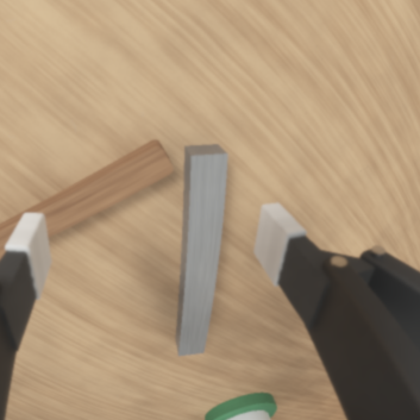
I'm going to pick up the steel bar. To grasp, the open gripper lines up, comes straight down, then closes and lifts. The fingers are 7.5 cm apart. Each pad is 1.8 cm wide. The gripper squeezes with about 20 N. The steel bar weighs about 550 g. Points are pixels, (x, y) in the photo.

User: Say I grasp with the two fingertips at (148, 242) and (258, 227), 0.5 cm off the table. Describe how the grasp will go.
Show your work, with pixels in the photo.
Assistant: Way in: clear.
The fingers overlap it by 1.4 cm from their tips.
Width at the pads: 2.2 cm
Once gripped, the pads press on it about 5° from head-on.
Weight: about 550 g
Center of mass: (198, 270), 2.5 cm horizontally from the middle of where it's gripped
The pads can hold that.
Answer: It's held firmly, and lifts cleanly.
